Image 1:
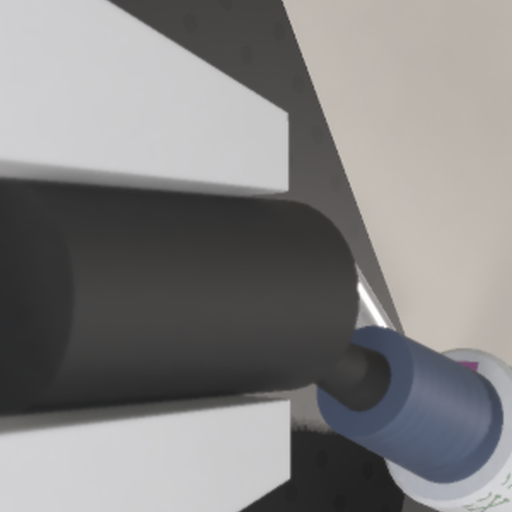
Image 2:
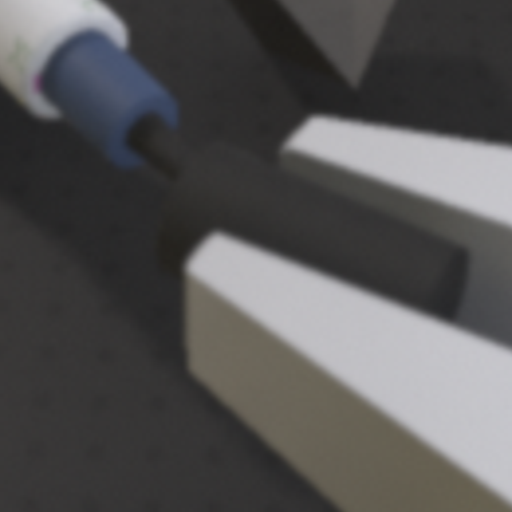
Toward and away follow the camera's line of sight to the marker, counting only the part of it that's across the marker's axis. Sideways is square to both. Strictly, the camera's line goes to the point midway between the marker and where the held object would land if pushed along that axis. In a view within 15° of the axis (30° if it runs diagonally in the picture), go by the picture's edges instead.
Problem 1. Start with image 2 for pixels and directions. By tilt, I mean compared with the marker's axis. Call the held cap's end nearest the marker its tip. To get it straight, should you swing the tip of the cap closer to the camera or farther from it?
farther
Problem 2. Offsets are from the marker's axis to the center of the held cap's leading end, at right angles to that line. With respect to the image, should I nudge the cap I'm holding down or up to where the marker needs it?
up
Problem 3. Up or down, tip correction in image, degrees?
Up 18°
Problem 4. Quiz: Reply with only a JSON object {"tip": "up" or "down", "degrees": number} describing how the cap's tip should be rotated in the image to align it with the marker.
{"tip": "up", "degrees": 18}
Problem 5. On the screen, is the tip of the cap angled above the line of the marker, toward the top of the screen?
No
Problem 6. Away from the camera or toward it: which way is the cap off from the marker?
toward
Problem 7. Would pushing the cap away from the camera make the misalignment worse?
No
